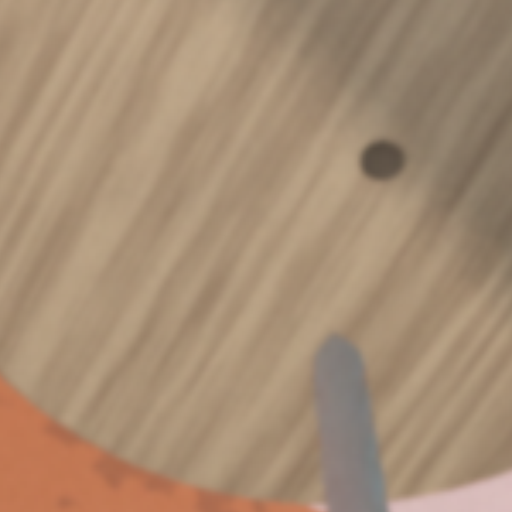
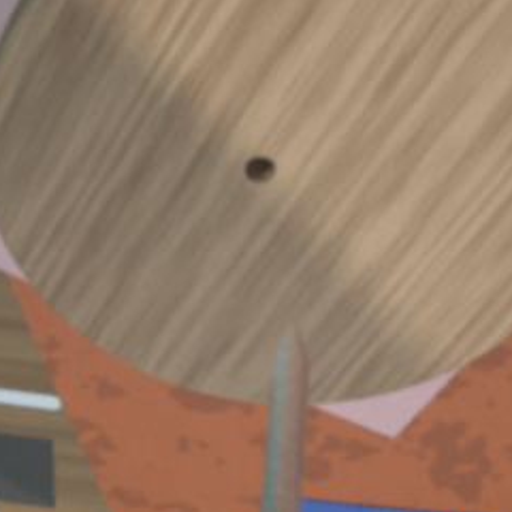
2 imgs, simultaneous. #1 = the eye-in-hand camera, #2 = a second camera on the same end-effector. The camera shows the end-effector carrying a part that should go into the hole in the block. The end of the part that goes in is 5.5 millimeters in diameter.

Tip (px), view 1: (333, 335)
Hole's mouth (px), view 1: (381, 160)
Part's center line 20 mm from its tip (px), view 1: (344, 411)
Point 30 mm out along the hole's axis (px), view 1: (391, 277)
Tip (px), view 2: (294, 322)
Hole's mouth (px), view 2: (260, 169)
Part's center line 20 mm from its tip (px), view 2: (286, 430)
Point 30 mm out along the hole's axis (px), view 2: (253, 271)
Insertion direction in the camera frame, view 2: [0.04, -0.58, 0.82]
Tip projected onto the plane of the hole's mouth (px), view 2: (296, 170)
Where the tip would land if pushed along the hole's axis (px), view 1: (329, 161)
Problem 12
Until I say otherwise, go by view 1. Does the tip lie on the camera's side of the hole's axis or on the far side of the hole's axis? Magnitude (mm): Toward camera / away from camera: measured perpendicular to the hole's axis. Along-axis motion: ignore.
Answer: 0.3 mm to the camera's side
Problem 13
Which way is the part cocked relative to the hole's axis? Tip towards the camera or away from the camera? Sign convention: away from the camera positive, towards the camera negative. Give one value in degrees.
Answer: 10
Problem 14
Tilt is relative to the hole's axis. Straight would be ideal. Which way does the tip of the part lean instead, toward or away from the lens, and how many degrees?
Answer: Away from the lens, 10°
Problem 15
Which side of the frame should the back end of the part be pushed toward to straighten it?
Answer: Left
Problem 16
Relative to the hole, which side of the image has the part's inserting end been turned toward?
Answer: Left
